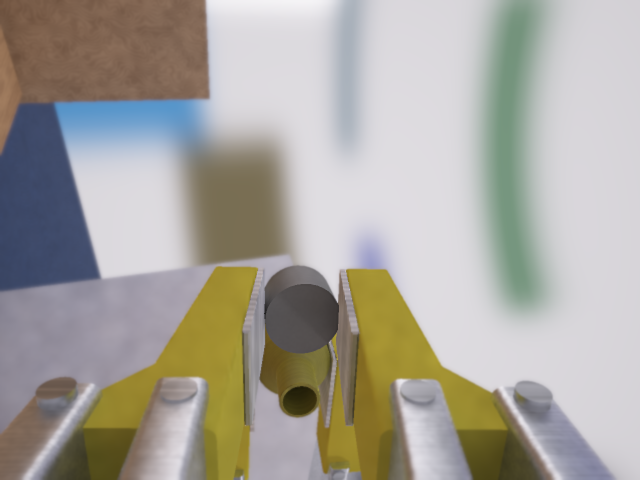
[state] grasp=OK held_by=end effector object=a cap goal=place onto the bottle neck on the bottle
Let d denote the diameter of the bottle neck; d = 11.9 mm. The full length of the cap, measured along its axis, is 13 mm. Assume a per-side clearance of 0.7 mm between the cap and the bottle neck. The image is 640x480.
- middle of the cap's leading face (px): (296, 297)
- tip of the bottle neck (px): (299, 400)
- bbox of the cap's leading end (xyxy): [262, 264, 330, 327]
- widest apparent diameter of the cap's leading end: 68 px
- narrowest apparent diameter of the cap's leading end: 62 px
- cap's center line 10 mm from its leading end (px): (301, 313)
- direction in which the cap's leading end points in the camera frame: [-0.16, -0.28, 0.95]
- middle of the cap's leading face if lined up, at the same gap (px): (300, 405)
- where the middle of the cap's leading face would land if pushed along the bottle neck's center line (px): (296, 293)
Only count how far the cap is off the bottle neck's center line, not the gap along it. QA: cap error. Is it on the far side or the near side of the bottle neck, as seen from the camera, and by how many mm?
Near side, 33 mm
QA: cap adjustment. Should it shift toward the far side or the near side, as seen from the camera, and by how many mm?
Far side, 33 mm
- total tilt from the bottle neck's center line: 2°
